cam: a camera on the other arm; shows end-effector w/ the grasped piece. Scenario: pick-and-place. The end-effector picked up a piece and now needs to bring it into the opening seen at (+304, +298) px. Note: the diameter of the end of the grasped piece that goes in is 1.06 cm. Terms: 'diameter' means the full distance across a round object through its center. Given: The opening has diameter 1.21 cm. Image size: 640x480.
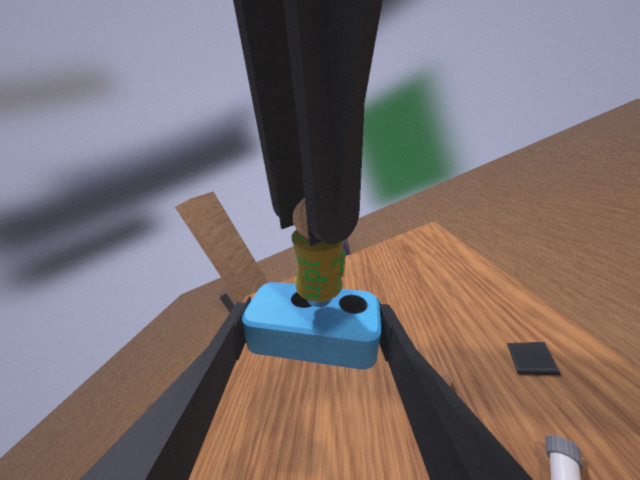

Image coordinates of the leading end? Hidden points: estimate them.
x=319, y=297
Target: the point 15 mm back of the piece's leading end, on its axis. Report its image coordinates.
x=318, y=267
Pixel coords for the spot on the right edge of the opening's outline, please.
x=318, y=298
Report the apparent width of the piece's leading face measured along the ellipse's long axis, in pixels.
25
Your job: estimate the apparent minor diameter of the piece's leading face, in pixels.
18
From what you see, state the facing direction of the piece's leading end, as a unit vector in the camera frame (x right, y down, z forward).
[0.01, 0.85, 0.53]
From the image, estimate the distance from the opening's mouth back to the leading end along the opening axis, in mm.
5.7
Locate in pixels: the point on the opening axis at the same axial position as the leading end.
x=304, y=287
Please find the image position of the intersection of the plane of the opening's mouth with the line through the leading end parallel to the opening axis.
x=319, y=308
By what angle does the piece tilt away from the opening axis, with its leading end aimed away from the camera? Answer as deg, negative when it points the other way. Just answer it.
+7
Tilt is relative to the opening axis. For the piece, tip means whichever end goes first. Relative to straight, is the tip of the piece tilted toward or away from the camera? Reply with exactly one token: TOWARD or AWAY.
AWAY
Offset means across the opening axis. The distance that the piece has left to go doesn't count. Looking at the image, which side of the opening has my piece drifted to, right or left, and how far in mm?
Right, 6.1 mm
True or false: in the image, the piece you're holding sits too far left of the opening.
False
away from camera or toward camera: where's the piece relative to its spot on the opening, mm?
toward camera, 6.8 mm
